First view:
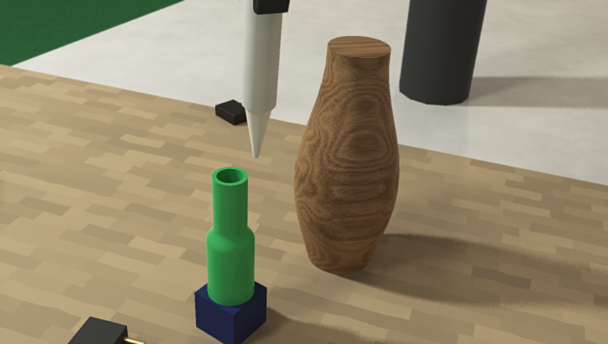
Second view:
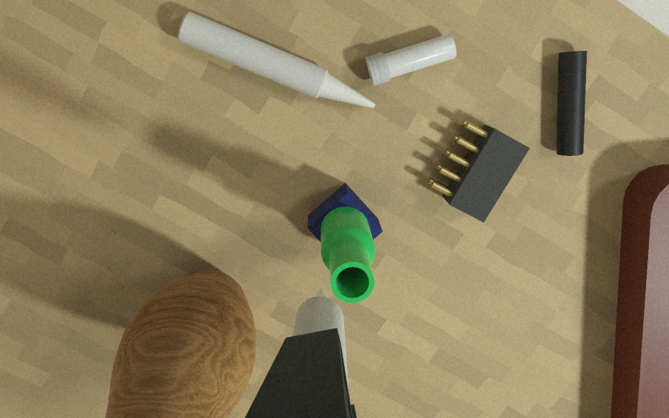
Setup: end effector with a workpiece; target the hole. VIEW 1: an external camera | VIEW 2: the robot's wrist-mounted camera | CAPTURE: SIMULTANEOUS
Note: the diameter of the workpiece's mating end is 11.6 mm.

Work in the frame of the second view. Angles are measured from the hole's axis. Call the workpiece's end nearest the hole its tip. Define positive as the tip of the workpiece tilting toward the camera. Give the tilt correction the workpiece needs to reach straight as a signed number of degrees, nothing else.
5.6
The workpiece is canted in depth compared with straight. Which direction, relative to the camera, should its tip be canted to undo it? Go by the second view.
Toward the camera
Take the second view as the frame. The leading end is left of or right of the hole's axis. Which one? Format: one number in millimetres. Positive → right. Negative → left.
-11.4
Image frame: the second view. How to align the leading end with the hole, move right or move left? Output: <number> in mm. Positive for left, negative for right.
-11.4
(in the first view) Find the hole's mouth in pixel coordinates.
(230, 175)
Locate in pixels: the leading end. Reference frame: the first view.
(256, 157)
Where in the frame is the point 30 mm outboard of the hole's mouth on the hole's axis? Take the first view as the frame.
(229, 114)
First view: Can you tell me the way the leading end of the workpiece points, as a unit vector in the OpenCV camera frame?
[-0.09, 0.80, 0.59]
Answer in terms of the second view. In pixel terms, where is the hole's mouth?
(352, 282)
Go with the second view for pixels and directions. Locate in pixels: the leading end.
(320, 292)
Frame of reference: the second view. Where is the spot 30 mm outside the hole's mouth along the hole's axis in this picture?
(357, 319)
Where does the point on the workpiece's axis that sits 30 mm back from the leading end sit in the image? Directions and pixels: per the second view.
(319, 322)
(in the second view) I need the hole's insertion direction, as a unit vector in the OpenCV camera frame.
[-0.02, -0.26, 0.97]
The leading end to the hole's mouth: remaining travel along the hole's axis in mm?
8.8 mm
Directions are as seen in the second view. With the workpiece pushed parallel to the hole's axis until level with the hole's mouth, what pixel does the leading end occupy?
(320, 282)
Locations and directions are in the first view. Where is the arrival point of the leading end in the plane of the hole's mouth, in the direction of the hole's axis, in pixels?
(255, 174)
